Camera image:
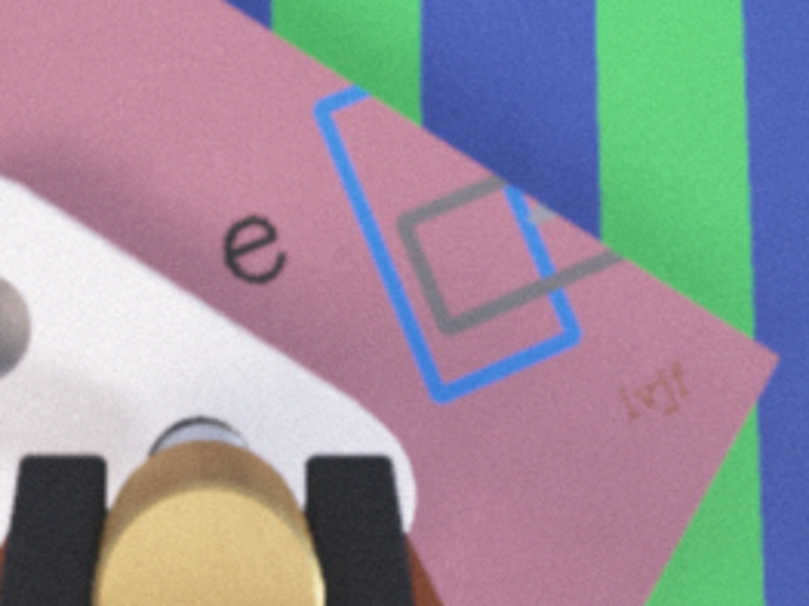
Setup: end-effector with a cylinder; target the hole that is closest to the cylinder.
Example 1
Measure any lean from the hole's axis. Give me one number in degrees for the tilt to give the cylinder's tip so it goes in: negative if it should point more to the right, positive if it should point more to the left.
+3°

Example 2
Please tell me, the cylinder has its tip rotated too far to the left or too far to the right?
Too far to the right.

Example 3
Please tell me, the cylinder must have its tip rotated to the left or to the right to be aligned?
To the left.
